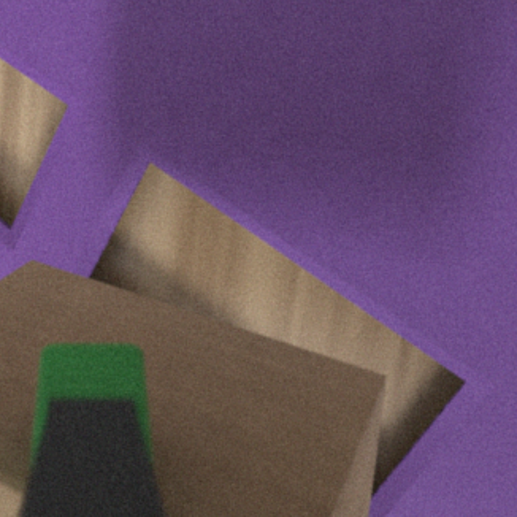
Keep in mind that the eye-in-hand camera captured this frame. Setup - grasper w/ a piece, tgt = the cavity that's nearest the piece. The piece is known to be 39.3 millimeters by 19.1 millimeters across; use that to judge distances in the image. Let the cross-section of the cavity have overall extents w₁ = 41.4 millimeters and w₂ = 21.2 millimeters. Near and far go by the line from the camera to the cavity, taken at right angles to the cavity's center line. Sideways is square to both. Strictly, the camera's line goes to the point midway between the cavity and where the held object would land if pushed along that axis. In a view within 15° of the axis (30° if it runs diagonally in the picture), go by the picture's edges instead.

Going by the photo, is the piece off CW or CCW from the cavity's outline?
It's off 24° CCW.

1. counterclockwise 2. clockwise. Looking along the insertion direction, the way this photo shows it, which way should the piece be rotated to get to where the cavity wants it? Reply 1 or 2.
2

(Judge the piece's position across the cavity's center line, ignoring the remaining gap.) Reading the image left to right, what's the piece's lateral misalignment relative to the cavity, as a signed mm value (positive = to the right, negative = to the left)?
-2 mm

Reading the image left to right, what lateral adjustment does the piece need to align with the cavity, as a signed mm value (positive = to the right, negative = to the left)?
+2 mm

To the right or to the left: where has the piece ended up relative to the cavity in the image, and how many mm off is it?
To the left, 2 mm

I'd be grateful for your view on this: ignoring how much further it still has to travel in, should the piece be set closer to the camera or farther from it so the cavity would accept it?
closer

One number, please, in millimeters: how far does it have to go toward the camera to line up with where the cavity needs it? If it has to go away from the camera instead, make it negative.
+2 mm

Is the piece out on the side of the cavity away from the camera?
Yes

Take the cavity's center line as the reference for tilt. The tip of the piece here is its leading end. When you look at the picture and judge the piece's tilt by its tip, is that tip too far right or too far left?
The tip is too far right.
